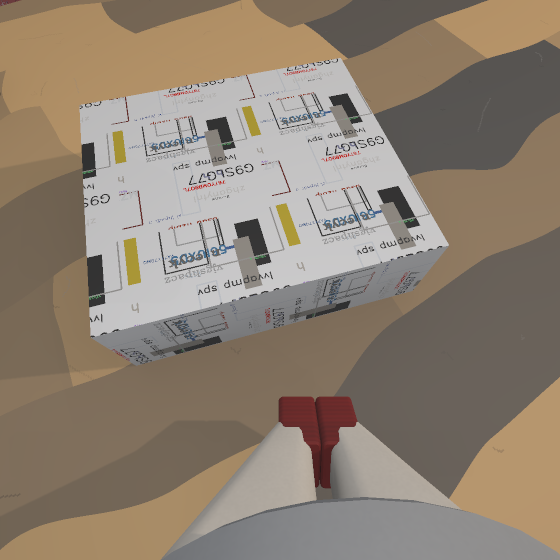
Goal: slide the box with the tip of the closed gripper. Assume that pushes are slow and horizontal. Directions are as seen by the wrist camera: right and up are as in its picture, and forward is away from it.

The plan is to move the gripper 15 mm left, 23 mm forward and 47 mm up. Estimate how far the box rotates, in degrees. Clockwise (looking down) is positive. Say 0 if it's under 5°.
0

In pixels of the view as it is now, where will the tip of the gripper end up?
(265, 261)

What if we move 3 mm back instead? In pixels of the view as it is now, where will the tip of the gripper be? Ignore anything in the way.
(315, 421)

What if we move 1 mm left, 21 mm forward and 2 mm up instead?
(305, 387)
